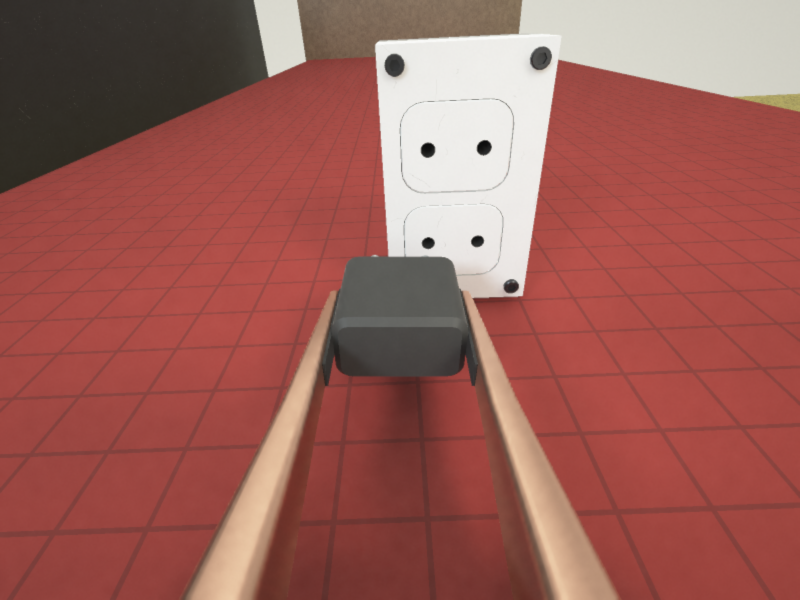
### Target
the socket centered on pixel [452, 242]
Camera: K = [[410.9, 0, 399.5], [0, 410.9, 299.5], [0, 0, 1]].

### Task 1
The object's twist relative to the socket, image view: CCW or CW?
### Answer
CW
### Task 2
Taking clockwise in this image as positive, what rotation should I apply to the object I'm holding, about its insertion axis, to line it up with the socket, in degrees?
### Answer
-2°
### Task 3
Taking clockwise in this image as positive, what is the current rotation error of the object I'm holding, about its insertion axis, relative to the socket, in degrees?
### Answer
+2°
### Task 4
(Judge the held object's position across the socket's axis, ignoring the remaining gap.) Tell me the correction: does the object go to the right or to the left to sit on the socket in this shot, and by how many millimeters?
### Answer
To the right, 21 millimeters
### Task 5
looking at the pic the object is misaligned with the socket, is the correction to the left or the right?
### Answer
to the right
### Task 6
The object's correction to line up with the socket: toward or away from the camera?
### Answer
Toward
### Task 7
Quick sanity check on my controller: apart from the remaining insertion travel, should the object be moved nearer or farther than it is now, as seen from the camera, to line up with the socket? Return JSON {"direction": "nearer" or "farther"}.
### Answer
{"direction": "nearer"}
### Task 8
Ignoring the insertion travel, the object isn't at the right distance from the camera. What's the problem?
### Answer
It's too far from the camera.
